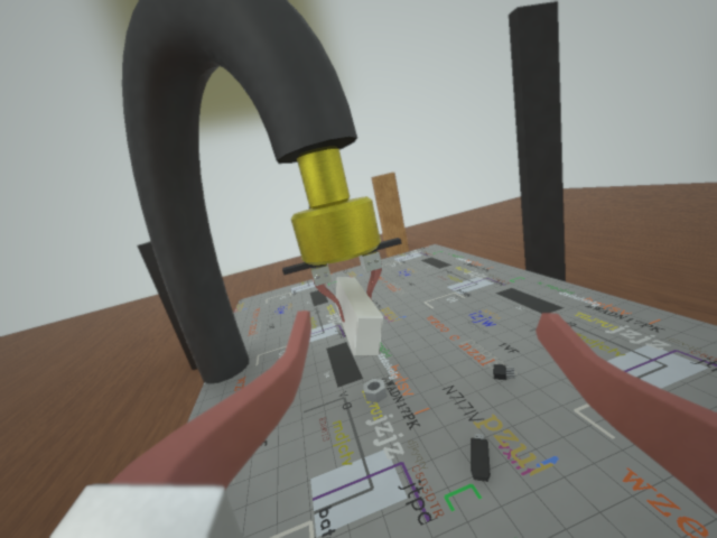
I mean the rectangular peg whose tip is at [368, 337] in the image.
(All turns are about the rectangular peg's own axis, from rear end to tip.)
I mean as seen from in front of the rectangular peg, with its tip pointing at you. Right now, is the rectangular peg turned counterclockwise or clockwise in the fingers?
clockwise
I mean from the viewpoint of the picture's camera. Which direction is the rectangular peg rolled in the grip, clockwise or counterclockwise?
clockwise
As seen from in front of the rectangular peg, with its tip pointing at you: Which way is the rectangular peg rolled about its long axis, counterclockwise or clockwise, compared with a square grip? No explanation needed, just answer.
clockwise
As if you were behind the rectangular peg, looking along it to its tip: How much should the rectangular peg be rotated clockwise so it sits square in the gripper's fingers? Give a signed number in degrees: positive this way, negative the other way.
+18
